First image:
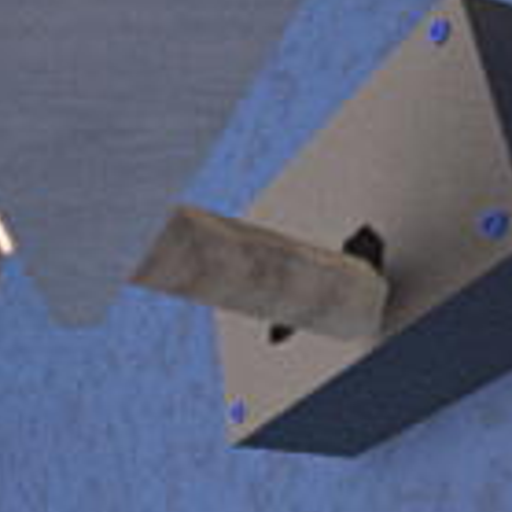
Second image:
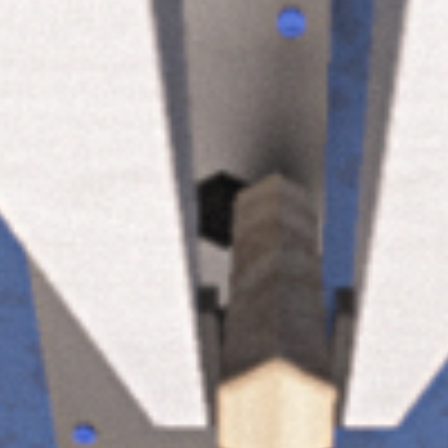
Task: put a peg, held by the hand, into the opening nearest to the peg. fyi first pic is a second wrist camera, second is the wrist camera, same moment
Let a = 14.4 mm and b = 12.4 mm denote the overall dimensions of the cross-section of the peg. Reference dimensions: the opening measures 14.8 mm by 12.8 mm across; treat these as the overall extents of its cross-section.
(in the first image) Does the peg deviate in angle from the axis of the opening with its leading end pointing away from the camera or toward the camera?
away
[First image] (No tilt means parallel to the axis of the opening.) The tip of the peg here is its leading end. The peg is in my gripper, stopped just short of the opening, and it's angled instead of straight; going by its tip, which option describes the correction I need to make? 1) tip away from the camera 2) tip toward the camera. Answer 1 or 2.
2
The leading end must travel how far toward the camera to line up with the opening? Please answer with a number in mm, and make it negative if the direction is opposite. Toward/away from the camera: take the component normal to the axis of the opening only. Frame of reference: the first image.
-5
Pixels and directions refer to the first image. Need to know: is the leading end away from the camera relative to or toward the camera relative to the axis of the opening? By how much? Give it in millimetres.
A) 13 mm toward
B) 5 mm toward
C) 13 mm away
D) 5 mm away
B
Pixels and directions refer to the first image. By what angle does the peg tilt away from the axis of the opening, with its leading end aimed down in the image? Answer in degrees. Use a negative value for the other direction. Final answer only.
5.2
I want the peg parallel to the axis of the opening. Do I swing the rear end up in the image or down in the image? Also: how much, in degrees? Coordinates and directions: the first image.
down, 5.2 degrees
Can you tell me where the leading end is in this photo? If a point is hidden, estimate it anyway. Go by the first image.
(360, 302)
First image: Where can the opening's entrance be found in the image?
(360, 262)
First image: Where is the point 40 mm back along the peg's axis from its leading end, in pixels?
(170, 246)
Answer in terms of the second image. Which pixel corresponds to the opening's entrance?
(222, 211)
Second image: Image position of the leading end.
(276, 215)
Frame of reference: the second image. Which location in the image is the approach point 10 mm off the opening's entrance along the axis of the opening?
(220, 243)
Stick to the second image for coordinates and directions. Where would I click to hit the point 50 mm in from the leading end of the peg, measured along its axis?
(276, 354)
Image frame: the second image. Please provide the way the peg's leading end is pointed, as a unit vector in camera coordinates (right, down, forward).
[-0.03, -0.51, 0.86]
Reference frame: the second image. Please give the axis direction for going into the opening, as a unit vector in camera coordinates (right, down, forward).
[-0.02, -0.65, 0.76]
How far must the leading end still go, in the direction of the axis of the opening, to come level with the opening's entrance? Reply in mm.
2 mm
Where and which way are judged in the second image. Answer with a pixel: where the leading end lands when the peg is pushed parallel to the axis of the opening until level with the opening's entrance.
(276, 208)
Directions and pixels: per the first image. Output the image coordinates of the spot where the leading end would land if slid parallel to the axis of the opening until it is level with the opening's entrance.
(370, 304)
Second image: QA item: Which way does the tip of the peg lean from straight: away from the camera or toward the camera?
The tip leans 9.6° away from the camera.
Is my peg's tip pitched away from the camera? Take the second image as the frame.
Yes.
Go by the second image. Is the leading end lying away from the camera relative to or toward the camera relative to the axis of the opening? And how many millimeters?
toward, 1 mm
